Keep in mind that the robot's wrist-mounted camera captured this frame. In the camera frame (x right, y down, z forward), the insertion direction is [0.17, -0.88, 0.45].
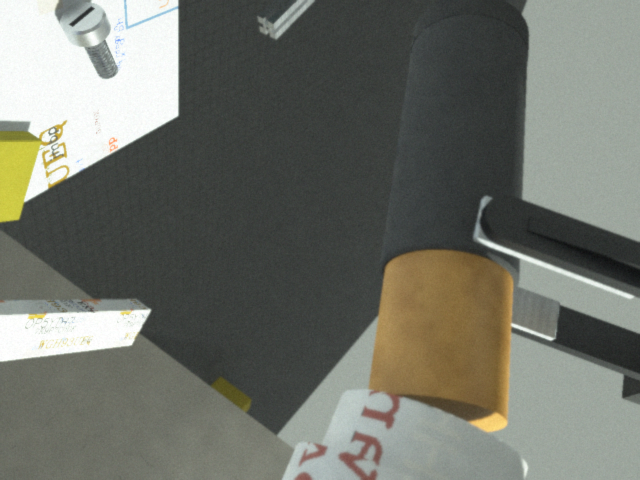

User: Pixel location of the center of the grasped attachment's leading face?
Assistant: [431, 431]
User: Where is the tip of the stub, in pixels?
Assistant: [435, 414]
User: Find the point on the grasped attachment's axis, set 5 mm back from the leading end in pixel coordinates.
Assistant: [421, 459]
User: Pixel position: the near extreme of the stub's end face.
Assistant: [436, 397]
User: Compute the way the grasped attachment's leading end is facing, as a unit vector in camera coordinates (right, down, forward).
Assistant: [0.39, -0.83, 0.41]
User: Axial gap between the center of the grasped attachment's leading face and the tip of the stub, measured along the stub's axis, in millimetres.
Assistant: 3.8 mm
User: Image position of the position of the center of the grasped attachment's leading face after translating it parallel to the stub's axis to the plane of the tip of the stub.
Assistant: [433, 408]
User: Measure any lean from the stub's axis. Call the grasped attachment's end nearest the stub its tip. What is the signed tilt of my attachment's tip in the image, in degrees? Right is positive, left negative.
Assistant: 13°
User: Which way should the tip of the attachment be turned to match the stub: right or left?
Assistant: Left
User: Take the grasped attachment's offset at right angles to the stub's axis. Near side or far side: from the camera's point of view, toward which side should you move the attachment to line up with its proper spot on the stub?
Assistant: Far side
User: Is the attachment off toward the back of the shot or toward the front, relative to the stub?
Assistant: Toward the front
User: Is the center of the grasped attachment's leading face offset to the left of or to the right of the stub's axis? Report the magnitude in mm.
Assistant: 0.4 mm left
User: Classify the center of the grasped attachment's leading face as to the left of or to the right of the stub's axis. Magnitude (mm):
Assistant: 0.4 mm left
